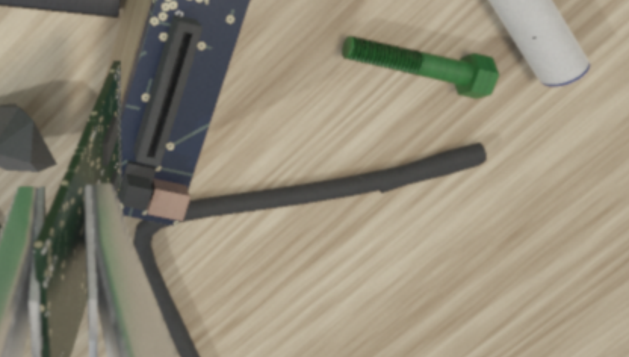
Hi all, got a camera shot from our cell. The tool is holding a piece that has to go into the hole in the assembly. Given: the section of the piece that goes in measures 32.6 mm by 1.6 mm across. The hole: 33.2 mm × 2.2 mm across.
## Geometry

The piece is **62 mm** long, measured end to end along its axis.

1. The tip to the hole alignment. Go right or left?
right
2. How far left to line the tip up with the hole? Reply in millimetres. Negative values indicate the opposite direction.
-13
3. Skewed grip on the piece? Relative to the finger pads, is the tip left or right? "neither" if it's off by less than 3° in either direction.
right
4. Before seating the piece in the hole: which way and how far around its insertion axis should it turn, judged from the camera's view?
clockwise 15.1°
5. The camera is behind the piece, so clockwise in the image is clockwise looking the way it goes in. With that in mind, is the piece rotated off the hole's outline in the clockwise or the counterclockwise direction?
It's rotated off in the counterclockwise direction.
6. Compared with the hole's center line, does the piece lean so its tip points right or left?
right
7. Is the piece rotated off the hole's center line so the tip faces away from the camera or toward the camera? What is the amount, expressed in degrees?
toward, 2.8°
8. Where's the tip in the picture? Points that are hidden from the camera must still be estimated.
[117, 124]
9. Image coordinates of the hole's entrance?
[168, 96]
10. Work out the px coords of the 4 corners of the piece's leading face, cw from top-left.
[113, 59], [121, 60], [121, 184], [115, 184]
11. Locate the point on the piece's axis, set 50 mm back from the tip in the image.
[63, 280]
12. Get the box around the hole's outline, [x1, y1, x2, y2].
[146, 31, 192, 158]
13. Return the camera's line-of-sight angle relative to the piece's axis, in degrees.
32.2°
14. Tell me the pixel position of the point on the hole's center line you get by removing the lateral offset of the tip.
[175, 112]
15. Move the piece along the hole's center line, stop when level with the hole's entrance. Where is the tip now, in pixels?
[114, 108]
